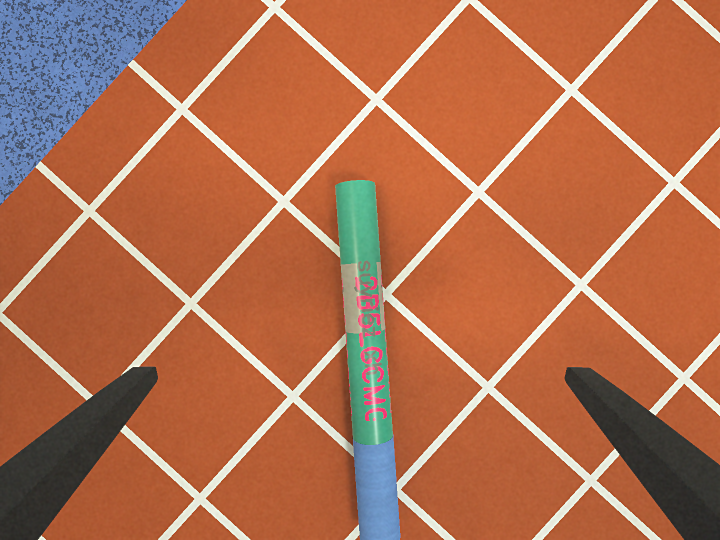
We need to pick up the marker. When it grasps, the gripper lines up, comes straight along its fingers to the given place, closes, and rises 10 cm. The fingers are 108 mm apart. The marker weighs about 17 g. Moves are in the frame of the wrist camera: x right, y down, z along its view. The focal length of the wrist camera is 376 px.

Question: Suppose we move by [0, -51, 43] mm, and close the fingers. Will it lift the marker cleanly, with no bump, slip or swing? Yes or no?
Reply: No
